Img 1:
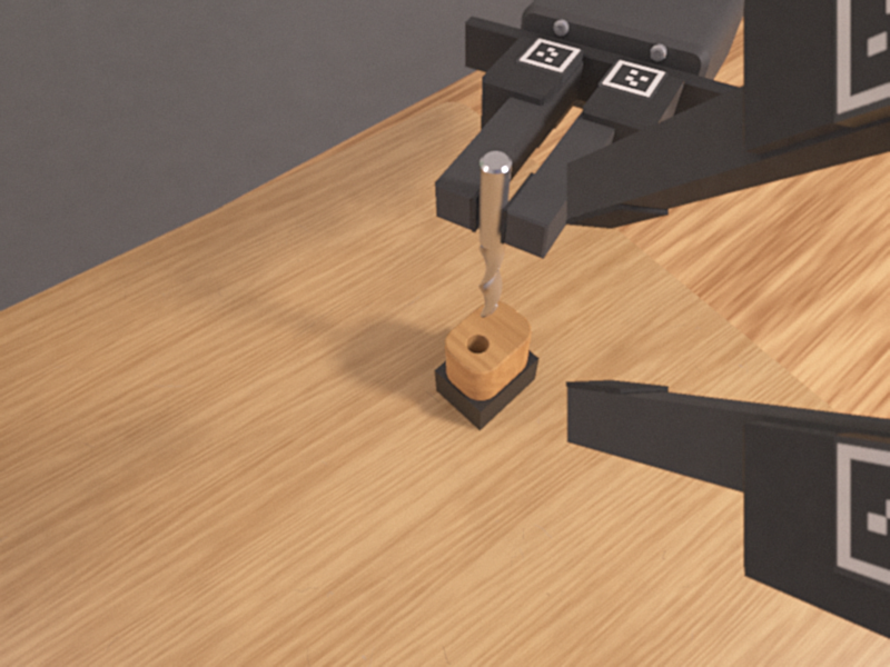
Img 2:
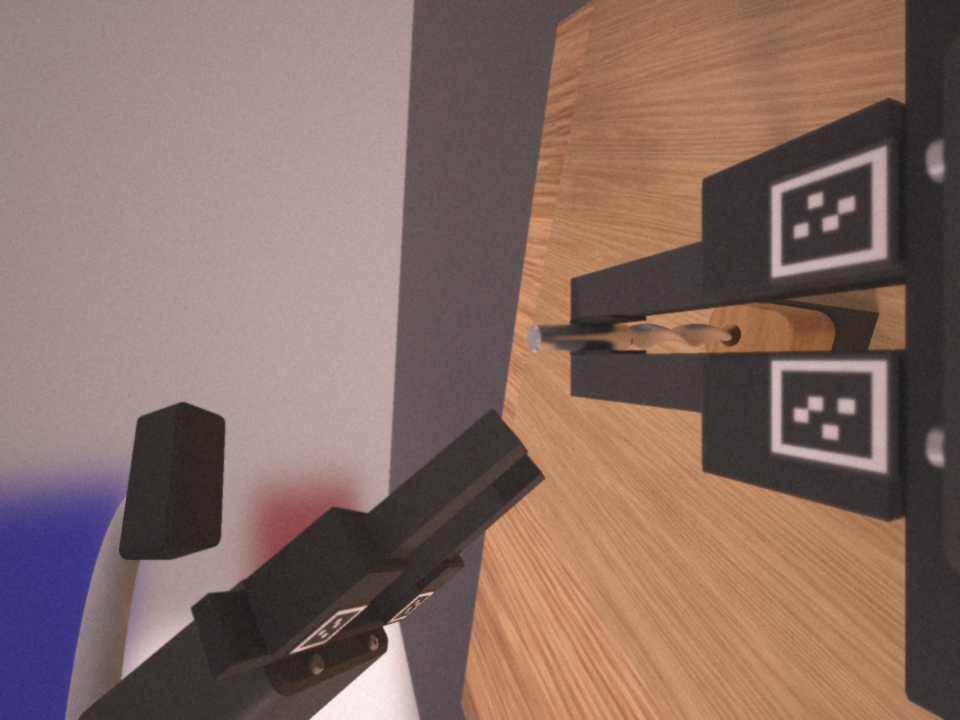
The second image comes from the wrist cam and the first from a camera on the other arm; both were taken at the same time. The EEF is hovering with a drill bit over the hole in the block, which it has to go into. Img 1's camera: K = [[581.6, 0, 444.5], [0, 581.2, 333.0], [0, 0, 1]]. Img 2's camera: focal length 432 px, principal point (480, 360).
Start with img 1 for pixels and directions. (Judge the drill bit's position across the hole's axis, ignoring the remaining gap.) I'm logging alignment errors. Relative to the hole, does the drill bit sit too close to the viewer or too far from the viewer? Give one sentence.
It sits too far from the viewer.
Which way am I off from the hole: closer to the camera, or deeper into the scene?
Deeper into the scene.
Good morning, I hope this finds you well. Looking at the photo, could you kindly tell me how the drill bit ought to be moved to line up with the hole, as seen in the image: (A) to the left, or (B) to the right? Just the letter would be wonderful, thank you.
A
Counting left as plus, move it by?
3.7 mm
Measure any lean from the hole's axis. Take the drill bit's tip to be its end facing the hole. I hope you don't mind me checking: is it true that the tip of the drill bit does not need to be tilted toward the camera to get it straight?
No
